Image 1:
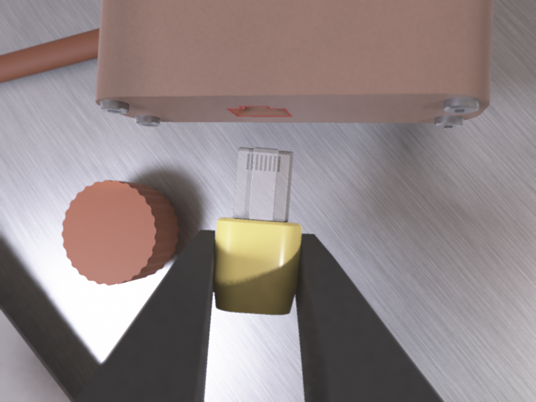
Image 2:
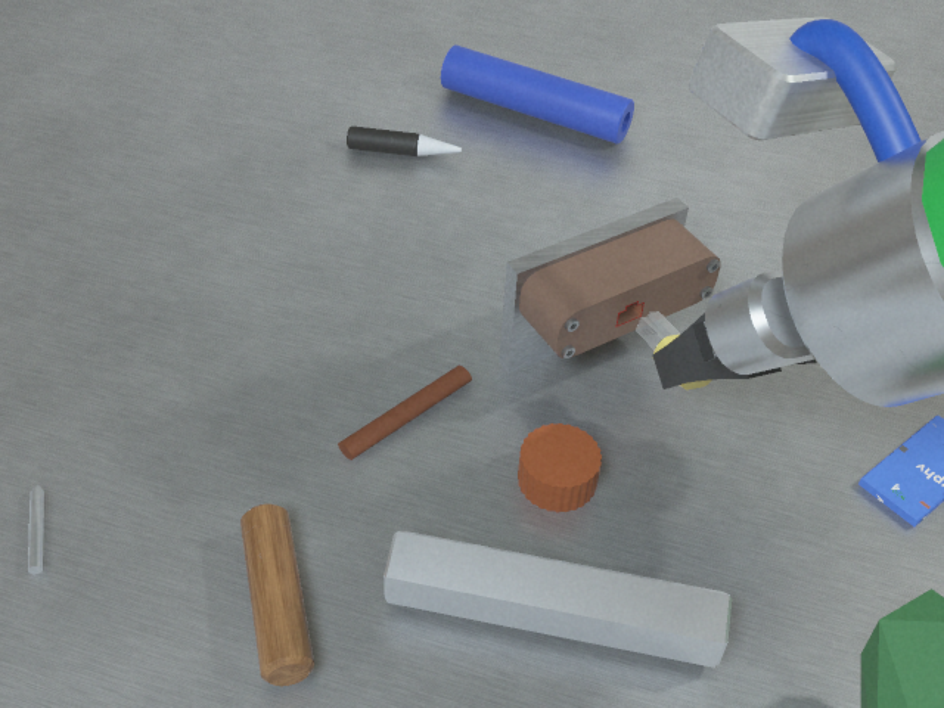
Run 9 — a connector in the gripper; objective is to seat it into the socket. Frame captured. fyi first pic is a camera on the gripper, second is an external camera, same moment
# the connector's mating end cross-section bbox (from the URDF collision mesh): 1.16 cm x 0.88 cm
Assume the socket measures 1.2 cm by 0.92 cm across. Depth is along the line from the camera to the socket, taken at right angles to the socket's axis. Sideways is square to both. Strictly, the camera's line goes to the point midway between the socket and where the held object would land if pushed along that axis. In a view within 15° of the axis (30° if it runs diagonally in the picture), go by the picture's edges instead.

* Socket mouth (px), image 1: (260, 112)
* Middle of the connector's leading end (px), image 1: (265, 151)
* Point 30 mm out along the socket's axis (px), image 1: (253, 247)
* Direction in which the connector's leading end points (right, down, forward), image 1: [0.08, -1.00, 0.02]
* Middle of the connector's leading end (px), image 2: (648, 322)
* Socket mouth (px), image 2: (630, 314)
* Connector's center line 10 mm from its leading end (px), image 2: (663, 337)
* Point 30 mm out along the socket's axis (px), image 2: (676, 361)
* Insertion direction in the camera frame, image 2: [-0.52, -0.62, 0.58]
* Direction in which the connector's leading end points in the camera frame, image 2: [-0.49, -0.63, 0.60]
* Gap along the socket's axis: 9 mm
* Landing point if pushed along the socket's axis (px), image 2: (635, 308)
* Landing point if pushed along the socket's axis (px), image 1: (267, 110)

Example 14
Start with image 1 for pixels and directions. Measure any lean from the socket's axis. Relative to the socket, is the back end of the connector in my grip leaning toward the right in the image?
No

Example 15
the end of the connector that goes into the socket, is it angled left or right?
right

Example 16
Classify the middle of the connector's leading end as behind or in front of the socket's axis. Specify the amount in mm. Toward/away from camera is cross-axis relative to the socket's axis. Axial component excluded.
3 mm in front

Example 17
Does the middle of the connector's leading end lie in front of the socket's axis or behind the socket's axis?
In front

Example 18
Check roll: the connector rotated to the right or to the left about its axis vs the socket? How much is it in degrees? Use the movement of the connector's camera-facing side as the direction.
17.3 deg right

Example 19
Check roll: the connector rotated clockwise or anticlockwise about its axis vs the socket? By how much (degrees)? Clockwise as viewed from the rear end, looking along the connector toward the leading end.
17.3 deg clockwise
